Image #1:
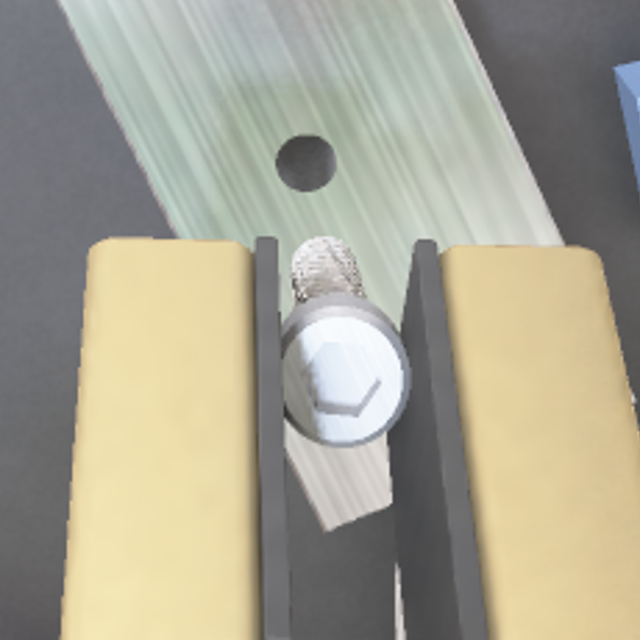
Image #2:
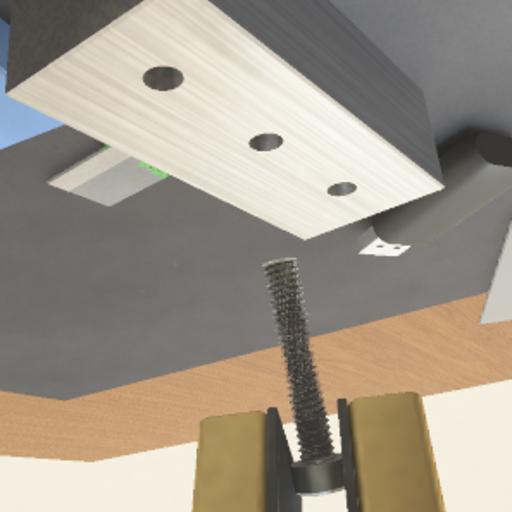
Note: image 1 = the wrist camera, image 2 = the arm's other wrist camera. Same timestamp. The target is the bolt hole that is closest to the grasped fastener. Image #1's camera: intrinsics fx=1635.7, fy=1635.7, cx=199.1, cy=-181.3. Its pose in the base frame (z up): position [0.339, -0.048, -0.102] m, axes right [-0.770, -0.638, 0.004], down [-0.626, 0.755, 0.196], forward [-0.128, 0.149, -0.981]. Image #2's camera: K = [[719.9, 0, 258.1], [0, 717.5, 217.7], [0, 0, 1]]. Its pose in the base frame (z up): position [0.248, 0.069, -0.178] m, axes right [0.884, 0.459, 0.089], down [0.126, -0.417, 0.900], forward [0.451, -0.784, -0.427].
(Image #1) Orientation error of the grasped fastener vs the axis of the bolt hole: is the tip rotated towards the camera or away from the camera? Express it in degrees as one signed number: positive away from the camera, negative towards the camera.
16

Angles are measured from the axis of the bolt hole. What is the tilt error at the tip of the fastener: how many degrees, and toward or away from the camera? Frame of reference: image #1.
16° away from the camera

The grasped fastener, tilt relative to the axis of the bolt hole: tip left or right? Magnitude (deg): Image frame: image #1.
0°

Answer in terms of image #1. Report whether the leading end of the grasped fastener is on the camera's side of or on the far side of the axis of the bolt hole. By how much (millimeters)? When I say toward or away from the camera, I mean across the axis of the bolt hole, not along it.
far side, 0.1 mm
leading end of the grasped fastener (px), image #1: [323, 269]
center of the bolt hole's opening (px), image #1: [306, 163]
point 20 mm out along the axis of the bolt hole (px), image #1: [324, 272]
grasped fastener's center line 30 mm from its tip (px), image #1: [340, 375]
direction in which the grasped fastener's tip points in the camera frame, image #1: [0.04, 0.08, 1.00]
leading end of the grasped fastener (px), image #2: [279, 261]
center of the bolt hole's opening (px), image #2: [266, 142]
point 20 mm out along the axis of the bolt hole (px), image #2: [279, 265]
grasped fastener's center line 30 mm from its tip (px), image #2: [323, 484]
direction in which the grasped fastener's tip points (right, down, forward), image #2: [-0.19, -0.97, 0.18]
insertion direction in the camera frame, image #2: [-0.09, -0.90, 0.43]
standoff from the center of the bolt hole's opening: 19.3 mm
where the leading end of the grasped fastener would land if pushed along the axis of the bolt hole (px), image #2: [266, 142]
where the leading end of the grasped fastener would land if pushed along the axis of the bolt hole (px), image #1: [306, 164]
